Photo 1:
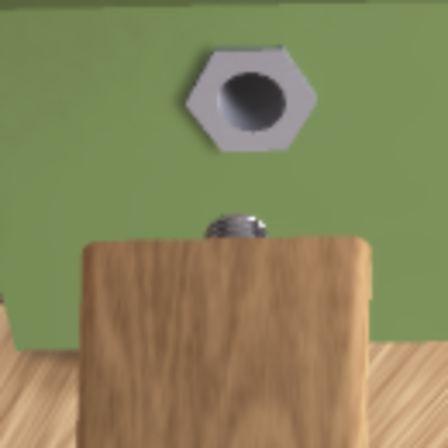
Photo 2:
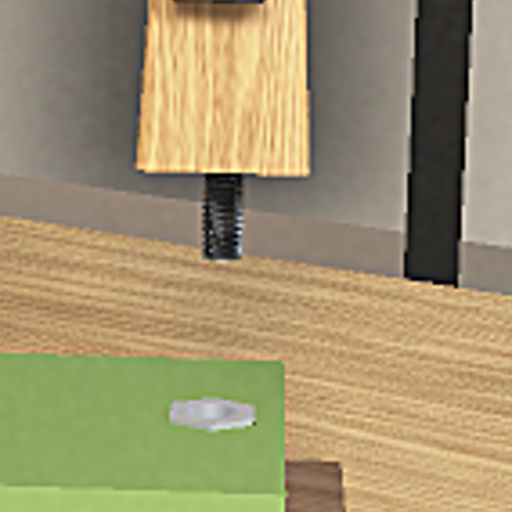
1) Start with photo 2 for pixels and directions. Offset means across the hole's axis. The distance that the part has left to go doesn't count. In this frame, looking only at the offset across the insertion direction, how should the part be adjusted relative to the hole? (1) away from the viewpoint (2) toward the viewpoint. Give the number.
2

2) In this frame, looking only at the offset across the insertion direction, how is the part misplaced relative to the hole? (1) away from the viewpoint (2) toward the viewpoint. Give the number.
1

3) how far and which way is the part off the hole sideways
1 mm right

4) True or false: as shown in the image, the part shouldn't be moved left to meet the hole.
False

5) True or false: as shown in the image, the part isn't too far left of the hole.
True
